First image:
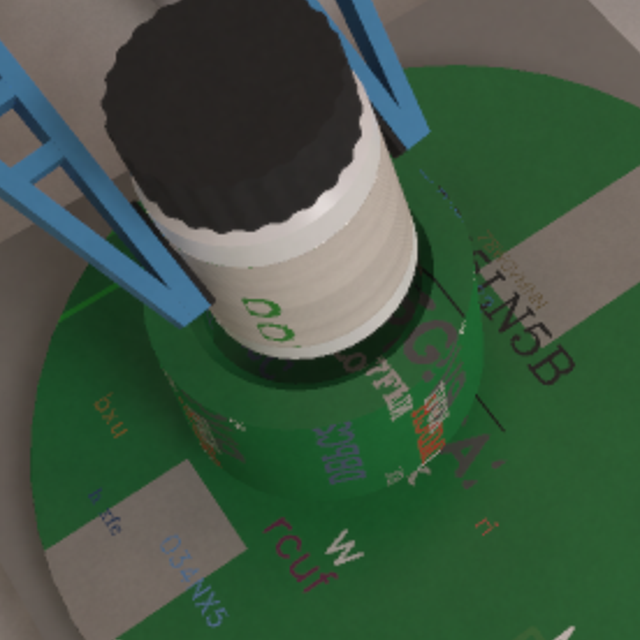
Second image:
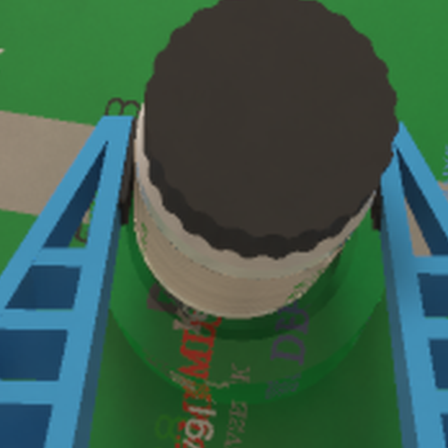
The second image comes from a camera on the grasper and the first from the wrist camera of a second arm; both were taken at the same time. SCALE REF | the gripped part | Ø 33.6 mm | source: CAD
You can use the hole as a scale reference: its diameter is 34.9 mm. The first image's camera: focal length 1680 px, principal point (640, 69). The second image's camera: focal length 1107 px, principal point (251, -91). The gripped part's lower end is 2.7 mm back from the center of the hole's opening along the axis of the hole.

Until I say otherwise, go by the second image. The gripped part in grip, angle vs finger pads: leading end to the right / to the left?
Left

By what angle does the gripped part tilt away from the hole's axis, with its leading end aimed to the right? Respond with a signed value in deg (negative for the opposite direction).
-5

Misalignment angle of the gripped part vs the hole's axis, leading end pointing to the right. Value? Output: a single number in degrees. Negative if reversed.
-5

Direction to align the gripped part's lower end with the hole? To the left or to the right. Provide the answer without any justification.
Right

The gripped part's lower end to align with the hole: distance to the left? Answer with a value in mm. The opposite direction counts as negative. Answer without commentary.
-1.1

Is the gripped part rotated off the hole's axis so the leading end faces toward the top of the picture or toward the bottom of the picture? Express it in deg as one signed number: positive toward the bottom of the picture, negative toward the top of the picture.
-1
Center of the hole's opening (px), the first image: (310, 277)
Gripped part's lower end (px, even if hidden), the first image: (313, 264)
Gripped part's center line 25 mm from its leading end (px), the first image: (275, 186)
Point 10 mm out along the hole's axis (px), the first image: (300, 244)
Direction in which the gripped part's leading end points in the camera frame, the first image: [0.06, 0.54, 0.84]
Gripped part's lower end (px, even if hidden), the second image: (235, 213)
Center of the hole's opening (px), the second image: (242, 218)
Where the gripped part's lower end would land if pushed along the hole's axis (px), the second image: (235, 217)
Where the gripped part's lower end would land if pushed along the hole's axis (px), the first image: (315, 272)
